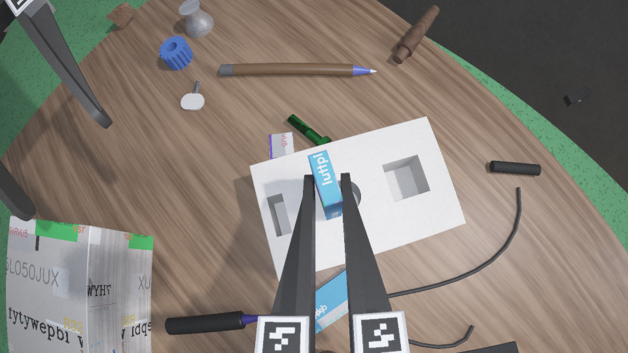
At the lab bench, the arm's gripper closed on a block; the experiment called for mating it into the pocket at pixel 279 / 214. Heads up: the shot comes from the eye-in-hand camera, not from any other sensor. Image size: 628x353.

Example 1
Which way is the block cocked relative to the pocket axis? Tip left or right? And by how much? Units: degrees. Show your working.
Tip at [327, 199]
50 mm back along its center line: [325, 180]
If it were straight, that would be at [325, 180]
The difference has a component of 0.0 px left
At about 2.11 px/mm, that's 0.0 / 2.11 = 0.0 mm
Its rear end leans asin(0.0 / 50) = 0° that way
Final answer: 0°

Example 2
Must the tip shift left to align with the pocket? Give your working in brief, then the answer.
Tip at [327, 199], pocket at [279, 214]
Gap along the axis ≈ 0.1 mm
Pushed straight in, it lands at [327, 199]
Its miss has a component of 48.7 px right
Scale that way ≈ 1.6 px/mm
Offset = 48.7 / 1.6 = 30.4 mm
Final answer: Yes

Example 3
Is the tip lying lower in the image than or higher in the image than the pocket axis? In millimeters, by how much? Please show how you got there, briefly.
Tip at [327, 199], pocket at [279, 214]
Gap along the axis ≈ 0.1 mm
Pushed straight in, it lands at [327, 199]
Its miss has a component of 15.4 px up in the image
Scale that way ≈ 1.59 px/mm
Offset = 15.4 / 1.59 = 9.7 mm
Final answer: 9.7 mm higher

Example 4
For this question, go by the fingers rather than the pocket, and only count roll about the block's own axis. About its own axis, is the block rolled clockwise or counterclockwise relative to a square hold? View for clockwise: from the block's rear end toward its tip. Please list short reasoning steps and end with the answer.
Across its tip, its midline runs from [321, 201] to [334, 197]
Square in the fingers, that would run from [321, 199] to [334, 198]
So it's rolled about 15° counterclockwise
Final answer: Counterclockwise
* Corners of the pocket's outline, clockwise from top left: [266, 197], [281, 193], [292, 232], [276, 237]
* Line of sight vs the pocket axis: 12°
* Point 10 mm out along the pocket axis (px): [276, 212]
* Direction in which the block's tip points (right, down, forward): [0.06, 0.24, 0.97]
